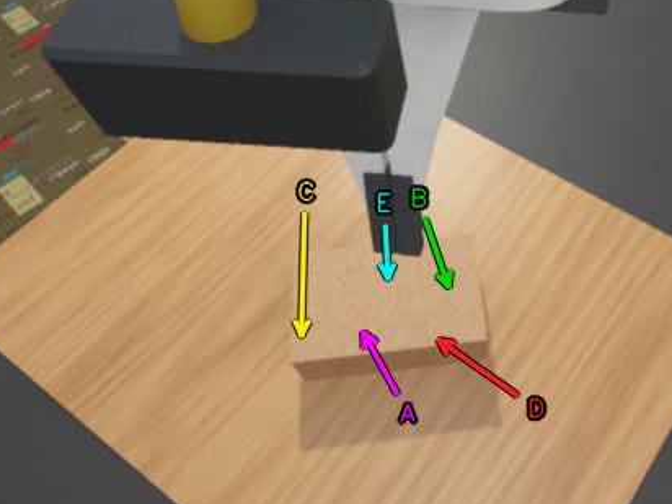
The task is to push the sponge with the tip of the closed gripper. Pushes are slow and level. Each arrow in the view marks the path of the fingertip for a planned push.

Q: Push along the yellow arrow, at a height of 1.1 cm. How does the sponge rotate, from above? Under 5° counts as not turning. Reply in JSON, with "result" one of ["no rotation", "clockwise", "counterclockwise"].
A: {"result": "counterclockwise"}
